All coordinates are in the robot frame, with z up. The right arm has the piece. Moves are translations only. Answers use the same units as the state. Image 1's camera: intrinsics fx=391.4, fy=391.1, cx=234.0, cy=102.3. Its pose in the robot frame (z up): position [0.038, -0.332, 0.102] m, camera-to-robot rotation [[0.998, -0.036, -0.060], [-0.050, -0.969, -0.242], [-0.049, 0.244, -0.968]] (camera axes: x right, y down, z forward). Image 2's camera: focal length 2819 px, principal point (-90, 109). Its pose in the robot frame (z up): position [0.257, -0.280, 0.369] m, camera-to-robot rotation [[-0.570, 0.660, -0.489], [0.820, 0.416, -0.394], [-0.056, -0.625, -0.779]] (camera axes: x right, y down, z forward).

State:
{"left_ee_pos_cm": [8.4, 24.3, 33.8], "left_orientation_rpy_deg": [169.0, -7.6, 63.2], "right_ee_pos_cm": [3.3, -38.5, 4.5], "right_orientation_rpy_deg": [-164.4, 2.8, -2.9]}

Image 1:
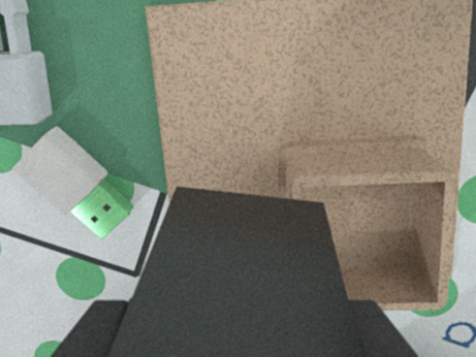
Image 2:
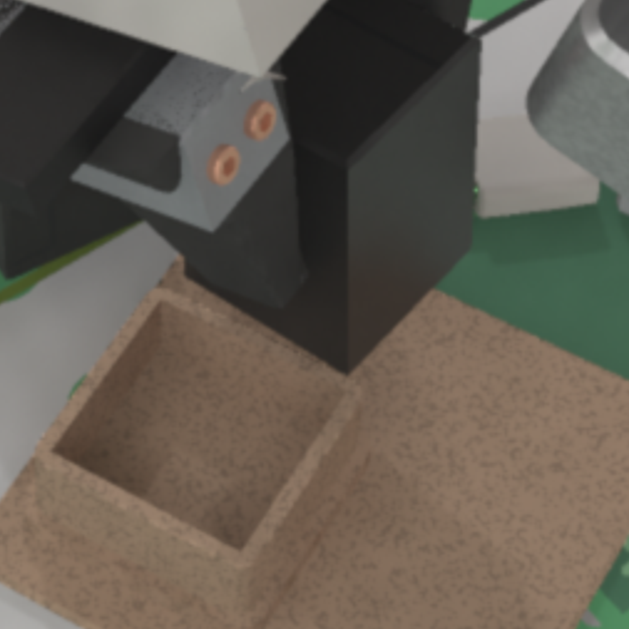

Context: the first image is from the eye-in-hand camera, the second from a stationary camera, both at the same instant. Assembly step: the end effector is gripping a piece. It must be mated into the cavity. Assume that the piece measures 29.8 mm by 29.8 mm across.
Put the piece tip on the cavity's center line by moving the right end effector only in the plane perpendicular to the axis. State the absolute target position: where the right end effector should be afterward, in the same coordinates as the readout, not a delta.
[6.2, -38.9, 4.5]
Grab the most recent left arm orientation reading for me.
[169.0, -7.6, 63.2]
